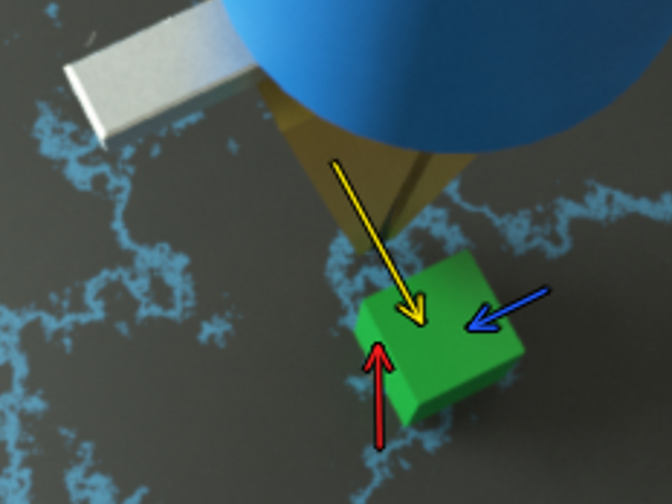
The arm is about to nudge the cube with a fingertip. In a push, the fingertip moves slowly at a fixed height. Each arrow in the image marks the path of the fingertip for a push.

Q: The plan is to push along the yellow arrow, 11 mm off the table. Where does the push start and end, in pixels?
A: From (334, 163) to (421, 321)

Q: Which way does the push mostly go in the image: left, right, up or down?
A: down

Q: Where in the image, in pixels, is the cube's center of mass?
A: (435, 341)

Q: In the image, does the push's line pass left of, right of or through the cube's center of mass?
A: Through it

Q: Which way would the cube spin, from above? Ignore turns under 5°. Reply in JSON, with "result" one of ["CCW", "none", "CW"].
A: {"result": "none"}
